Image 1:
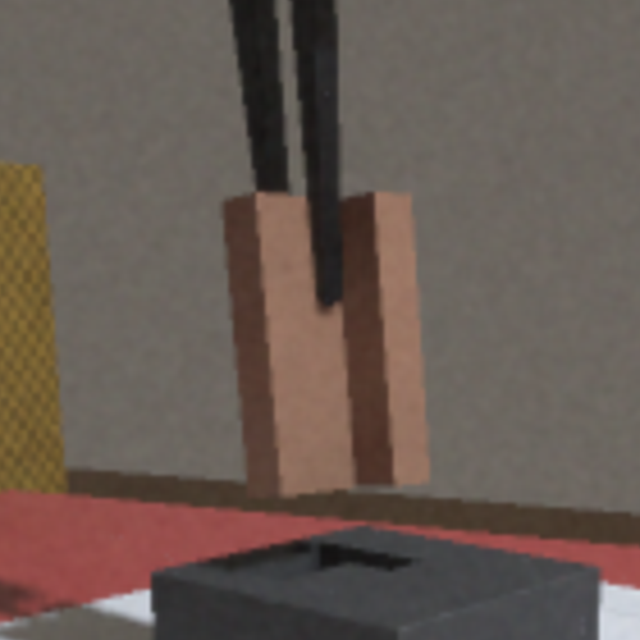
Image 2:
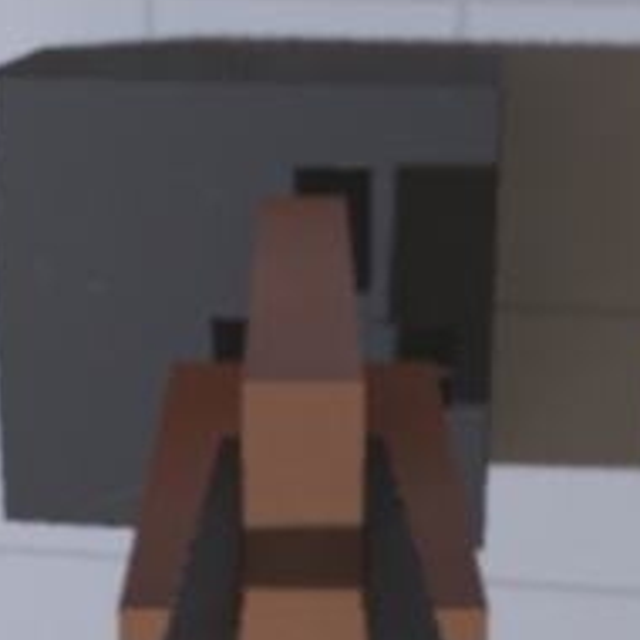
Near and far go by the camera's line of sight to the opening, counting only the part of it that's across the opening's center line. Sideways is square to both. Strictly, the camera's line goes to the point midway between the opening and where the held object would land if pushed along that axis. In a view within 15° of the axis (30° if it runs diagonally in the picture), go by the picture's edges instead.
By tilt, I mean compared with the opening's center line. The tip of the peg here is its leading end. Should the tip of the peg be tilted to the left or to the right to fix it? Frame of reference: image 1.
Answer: The tip should be tilted to the left.
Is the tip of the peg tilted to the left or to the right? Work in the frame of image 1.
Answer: The tip is tilted to the right.
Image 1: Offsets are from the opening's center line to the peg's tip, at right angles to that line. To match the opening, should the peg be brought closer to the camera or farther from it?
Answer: Farther
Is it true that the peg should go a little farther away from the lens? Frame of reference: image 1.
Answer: Yes
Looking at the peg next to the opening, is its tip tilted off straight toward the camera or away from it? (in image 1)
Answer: Its tip is tilted off toward the camera.
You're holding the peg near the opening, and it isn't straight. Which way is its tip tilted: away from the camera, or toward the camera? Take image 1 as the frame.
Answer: toward
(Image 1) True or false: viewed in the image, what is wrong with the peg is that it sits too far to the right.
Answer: True
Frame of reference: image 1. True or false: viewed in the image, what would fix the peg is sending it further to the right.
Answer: False
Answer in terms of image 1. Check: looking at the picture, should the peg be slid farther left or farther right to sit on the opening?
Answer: Farther left
